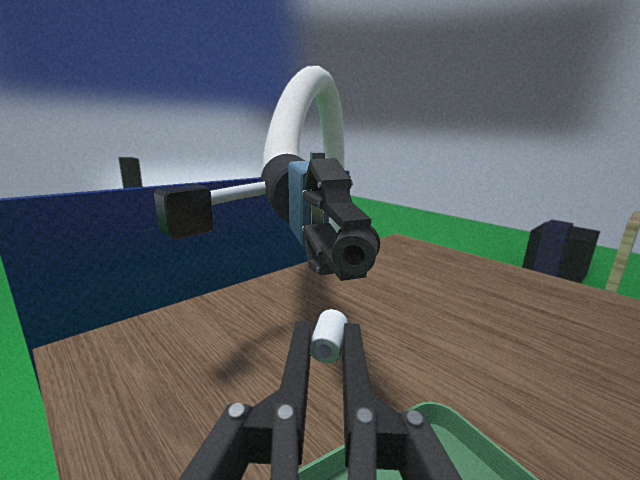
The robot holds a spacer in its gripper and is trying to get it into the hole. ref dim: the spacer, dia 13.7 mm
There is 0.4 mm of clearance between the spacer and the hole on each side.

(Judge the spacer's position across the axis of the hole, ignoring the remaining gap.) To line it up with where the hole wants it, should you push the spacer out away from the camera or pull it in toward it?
Pull in
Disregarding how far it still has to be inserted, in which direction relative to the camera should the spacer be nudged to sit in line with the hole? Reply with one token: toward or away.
toward
